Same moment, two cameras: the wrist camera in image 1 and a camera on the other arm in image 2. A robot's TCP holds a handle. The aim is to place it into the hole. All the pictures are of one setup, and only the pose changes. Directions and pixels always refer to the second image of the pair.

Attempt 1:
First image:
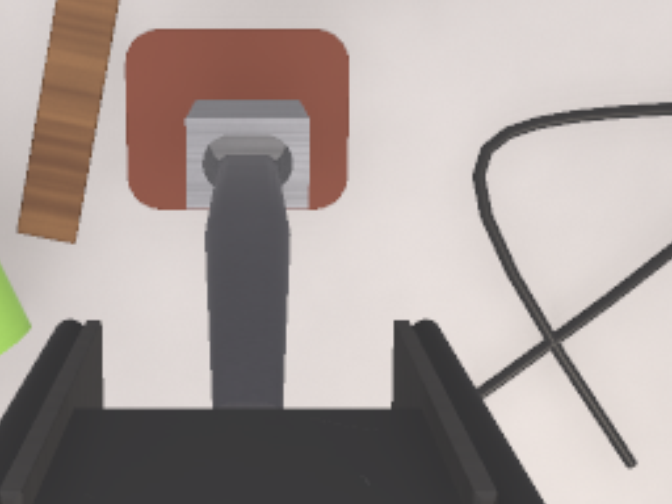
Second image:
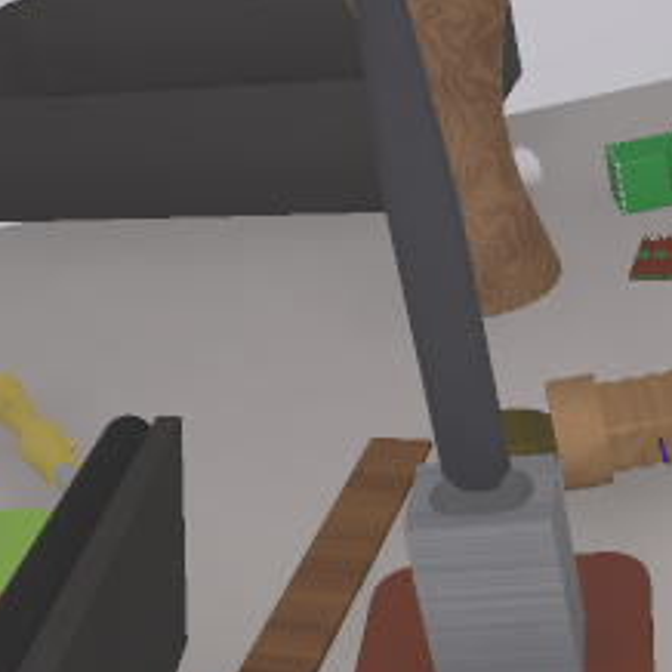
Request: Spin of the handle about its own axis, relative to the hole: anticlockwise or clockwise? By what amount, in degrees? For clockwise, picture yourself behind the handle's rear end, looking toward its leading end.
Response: 0 deg
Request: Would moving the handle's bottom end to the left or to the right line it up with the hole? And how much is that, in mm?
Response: 0.0 mm
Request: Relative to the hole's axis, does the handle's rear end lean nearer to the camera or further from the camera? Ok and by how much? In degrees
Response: 0 deg
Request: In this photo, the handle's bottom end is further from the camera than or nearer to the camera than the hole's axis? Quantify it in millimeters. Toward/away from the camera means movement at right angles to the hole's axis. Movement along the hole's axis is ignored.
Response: 0.0 mm
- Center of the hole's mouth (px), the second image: (481, 492)
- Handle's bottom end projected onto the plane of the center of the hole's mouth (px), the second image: (481, 492)

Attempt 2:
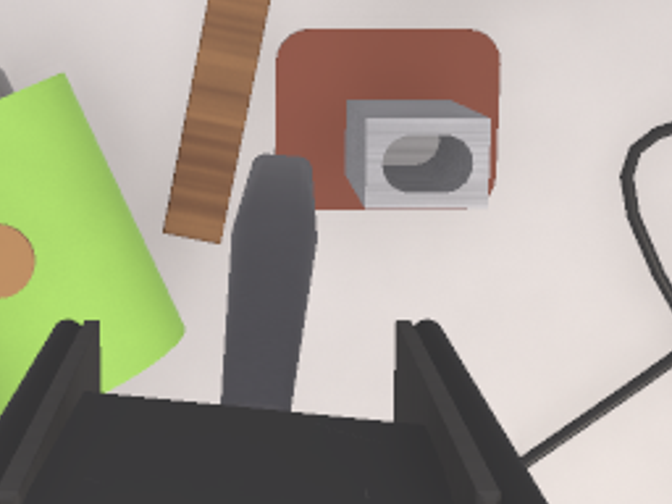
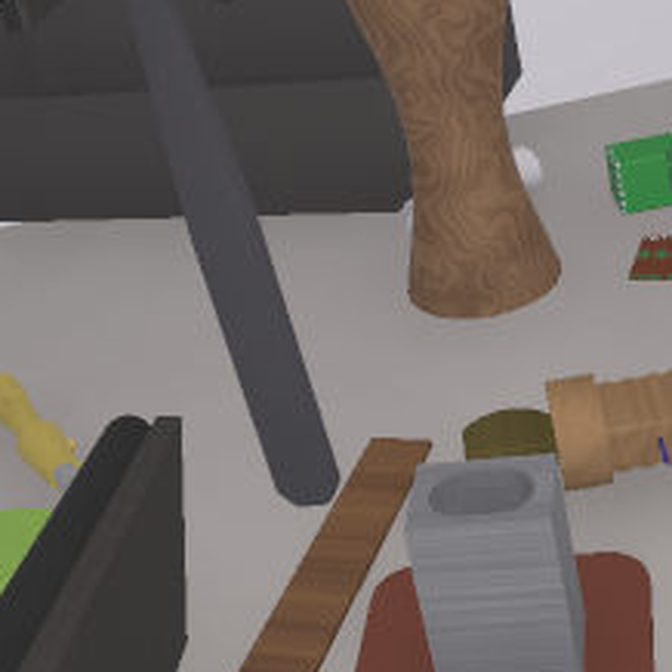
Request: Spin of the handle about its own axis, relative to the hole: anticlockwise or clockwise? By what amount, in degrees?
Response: Clockwise, 4 deg
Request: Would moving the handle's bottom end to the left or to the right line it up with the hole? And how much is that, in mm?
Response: Right, 32.1 mm
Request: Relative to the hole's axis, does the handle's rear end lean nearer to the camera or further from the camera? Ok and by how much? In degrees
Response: Further, 1 deg
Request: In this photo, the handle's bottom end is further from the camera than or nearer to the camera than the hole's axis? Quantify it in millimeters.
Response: Further, 9.2 mm
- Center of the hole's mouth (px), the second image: (481, 492)
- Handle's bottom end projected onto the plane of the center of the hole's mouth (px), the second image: (315, 505)

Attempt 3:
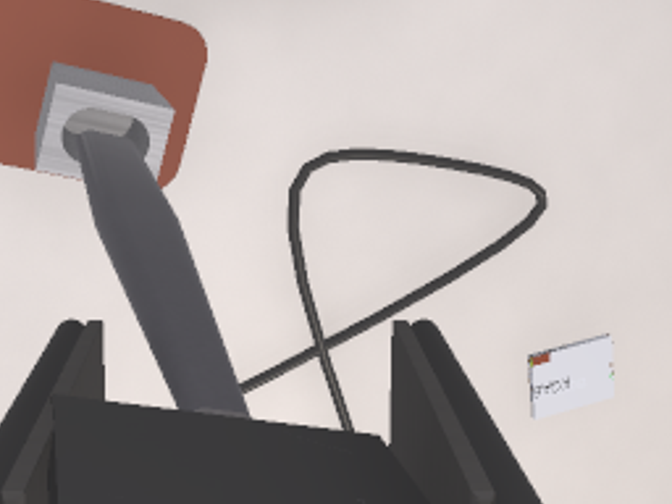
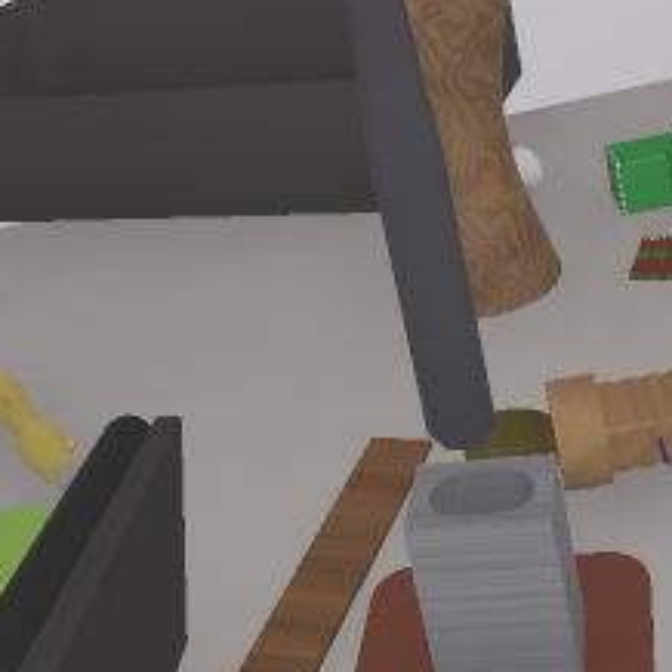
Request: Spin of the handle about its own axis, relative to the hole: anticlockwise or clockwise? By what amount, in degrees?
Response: 0 deg
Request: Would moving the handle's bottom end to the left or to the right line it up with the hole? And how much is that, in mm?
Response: Right, 1.2 mm
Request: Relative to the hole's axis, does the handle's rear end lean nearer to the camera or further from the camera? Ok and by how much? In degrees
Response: 0 deg
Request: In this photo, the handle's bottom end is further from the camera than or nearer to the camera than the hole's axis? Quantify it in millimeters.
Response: Further, 1.3 mm
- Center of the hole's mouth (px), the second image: (481, 492)
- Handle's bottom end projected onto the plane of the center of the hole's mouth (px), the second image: (474, 489)
